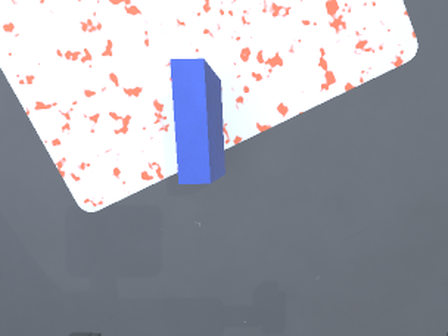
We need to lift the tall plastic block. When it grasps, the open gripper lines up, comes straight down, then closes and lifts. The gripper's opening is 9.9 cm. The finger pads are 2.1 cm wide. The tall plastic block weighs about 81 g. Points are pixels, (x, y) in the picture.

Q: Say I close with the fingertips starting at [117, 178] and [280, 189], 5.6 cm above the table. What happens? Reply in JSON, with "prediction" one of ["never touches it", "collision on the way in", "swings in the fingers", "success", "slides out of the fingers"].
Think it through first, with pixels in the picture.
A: Way in: clear.
The fingers overlap it by 2.1 cm from their tips.
Width at the pads: 1.8 cm
Once gripped, the pads press on it head-on.
Weight: about 81 g
Center of mass: [202, 126], 3.0 cm horizontally from the middle of where it's gripped
The pads can hold that.
Answer: {"prediction": "success"}
